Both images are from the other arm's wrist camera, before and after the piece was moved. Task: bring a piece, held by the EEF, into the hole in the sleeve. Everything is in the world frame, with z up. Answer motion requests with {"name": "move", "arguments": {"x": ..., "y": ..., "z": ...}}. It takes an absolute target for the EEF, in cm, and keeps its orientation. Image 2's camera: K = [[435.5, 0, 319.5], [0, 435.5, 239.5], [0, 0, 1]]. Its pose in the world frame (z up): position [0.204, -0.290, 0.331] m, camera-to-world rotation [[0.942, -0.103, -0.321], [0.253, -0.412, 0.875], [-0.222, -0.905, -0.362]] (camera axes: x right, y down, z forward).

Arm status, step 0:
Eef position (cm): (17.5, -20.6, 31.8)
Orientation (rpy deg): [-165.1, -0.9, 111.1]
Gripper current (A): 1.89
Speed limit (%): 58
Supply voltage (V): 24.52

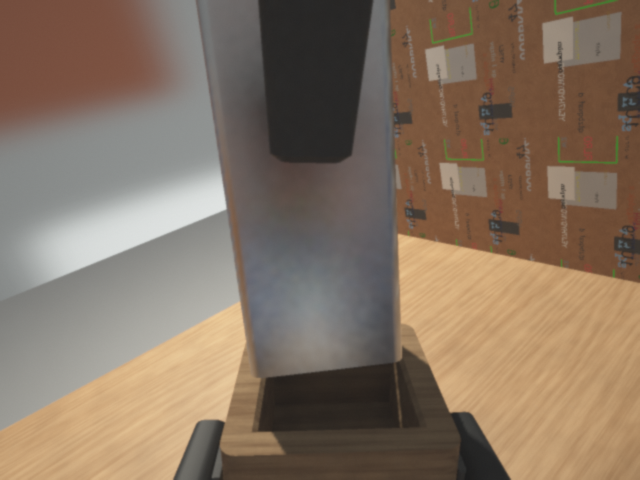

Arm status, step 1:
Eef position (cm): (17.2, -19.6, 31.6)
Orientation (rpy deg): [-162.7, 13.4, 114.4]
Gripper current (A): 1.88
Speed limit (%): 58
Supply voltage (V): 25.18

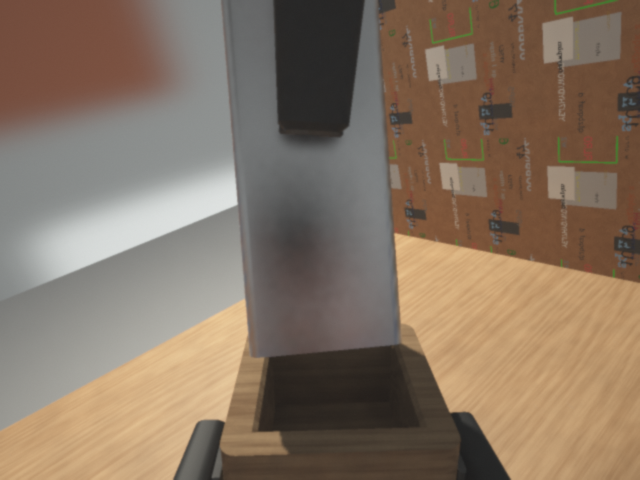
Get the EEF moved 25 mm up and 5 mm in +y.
{"name": "move", "arguments": {"x": 17.2, "y": -19.1, "z": 34.1}}
